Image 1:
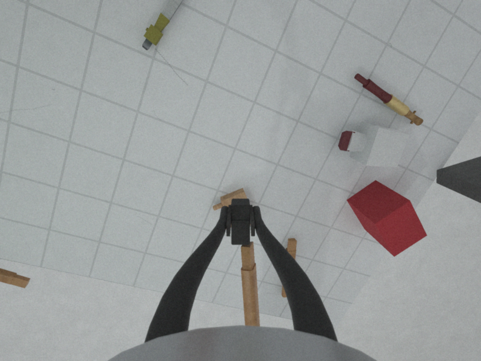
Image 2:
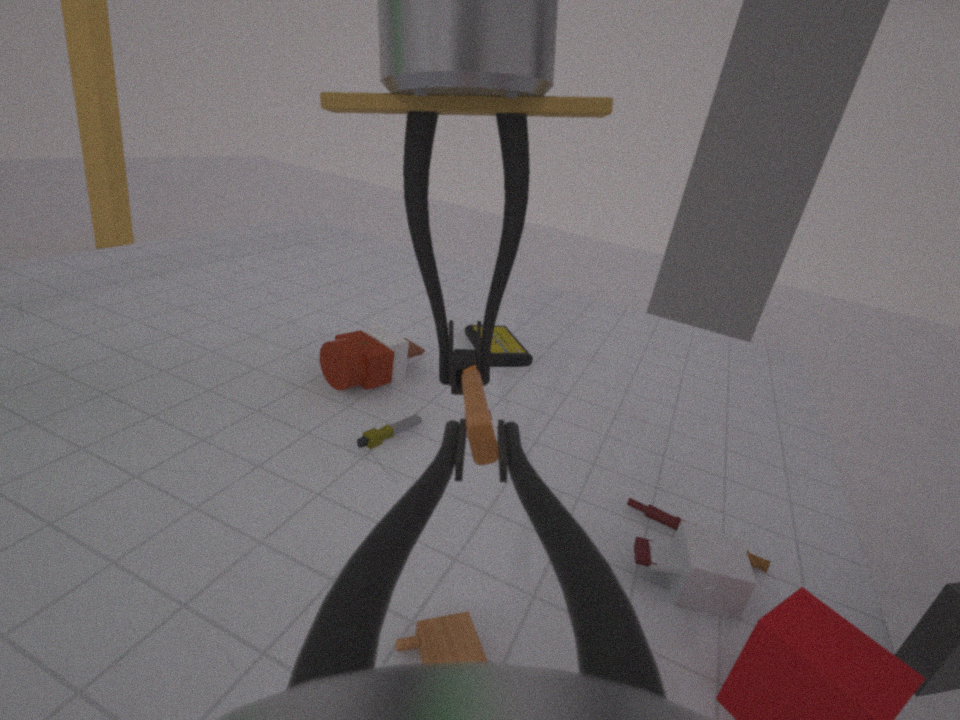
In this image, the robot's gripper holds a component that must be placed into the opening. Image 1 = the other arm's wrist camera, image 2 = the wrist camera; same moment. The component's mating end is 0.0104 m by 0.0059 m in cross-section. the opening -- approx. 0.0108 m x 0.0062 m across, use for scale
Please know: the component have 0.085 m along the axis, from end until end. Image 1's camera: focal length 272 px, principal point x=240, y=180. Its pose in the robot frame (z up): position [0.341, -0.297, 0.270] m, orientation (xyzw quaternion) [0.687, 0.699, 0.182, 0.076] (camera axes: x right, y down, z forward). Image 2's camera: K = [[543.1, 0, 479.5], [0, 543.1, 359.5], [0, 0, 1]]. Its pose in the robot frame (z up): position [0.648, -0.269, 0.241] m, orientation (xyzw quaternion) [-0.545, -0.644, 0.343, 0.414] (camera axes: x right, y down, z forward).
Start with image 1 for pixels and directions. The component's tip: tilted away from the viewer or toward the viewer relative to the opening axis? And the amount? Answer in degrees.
away, 3 degrees
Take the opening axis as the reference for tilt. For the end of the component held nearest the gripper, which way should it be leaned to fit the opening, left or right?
left
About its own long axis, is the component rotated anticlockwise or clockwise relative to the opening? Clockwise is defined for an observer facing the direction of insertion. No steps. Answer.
anticlockwise
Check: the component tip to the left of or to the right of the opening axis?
right
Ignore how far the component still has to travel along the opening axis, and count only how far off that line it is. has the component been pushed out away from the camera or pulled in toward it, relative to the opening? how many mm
pulled in toward the camera, 1 mm
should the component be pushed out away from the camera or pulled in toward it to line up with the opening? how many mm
pushed out away from the camera, 1 mm
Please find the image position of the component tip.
x=246, y=244
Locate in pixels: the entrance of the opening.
x=240, y=239
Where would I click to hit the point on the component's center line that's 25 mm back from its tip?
x=249, y=283
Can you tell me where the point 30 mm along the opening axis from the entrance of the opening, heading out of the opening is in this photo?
x=240, y=284
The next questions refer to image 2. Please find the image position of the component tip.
x=471, y=377
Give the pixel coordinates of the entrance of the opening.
x=463, y=378
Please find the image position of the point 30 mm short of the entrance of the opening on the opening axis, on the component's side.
x=459, y=400
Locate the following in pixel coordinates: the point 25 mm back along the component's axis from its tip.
x=474, y=391
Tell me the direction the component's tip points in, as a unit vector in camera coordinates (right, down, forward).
[-0.05, -0.20, 0.98]
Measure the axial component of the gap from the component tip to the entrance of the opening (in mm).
2 mm
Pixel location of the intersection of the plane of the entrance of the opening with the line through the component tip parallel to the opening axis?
x=471, y=375
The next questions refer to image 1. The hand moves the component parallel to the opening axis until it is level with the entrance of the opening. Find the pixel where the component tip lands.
x=246, y=240
